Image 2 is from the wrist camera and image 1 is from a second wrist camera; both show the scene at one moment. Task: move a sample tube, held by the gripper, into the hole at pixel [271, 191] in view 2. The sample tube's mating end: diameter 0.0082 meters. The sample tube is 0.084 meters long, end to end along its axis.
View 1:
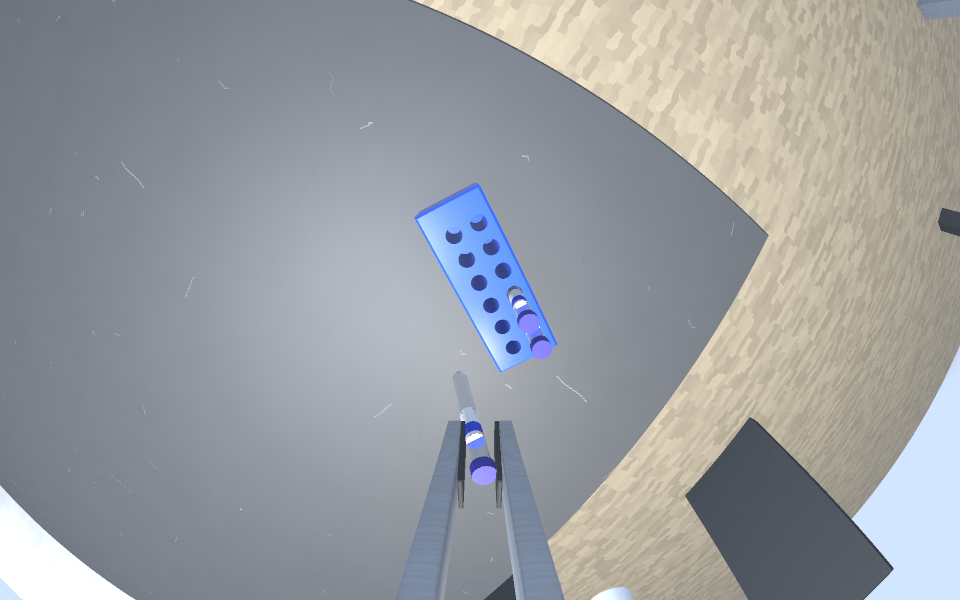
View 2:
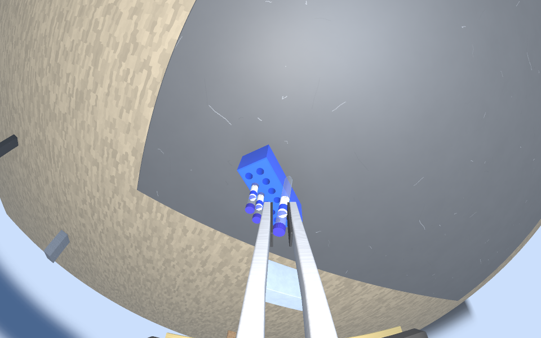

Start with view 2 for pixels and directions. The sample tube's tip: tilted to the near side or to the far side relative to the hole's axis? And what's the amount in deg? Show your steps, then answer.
Tip at (289, 176)
50 mm back along its center line: (283, 205)
If it were straight, that would be at (289, 205)
The difference has a component of 0.3 px to the far side
At about 0.88 px/mm, that's 0.3 / 0.88 = 0.3 mm
Its back end leans asin(0.3 / 50) = 0° that way
=> 0°
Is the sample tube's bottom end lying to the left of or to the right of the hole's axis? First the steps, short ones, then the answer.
Tip at (289, 176), hole at (271, 191)
Gap along the axis ≈ 19.0 mm
Pushed straight in, it lands at (289, 168)
Its miss has a component of 16.2 px right
Scale that way ≈ 0.84 px/mm
Offset = 16.2 / 0.84 = 19.3 mm
=> Right
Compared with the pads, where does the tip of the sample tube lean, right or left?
Right
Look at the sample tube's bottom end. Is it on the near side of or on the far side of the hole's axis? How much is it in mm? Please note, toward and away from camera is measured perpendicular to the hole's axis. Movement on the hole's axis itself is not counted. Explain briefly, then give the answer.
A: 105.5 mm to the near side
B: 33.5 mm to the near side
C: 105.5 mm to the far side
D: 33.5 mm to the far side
View 2: tip at (289, 176), hole at (271, 191)
View 1: tip at (458, 372), hole at (491, 305)
Let g be the gap along the axis, d the offset away from view 2's camera, and s the offset to the right in view 2
s ≈ 19.3 mm
In view 2 it looks -17.5 mm out along the axis: 0.57 g + 0.82 d - 0.05 s = -17.5
In view 1 it looks 31.7 mm out along the axis: 0.34 g - 0.9 d - 0.26 s = 31.7
Solving: g = 19.2 mm, d = -33.5 mm
=> B
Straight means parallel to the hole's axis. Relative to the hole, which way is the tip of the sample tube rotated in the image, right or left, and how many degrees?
Right, 6 degrees
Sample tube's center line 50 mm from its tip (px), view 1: (471, 424)
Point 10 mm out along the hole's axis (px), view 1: (492, 311)
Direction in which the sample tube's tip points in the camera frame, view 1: [-0.17, -0.31, 0.94]
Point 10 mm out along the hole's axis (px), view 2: (271, 195)
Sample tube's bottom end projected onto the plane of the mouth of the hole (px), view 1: (457, 357)
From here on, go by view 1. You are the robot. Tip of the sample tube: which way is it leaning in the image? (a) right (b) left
b
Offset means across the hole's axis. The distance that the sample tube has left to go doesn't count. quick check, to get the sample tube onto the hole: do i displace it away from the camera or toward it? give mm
toward the camera, 30.6 mm
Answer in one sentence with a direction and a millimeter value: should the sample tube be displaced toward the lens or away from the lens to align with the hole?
It should be displaced 30.6 mm toward the lens.
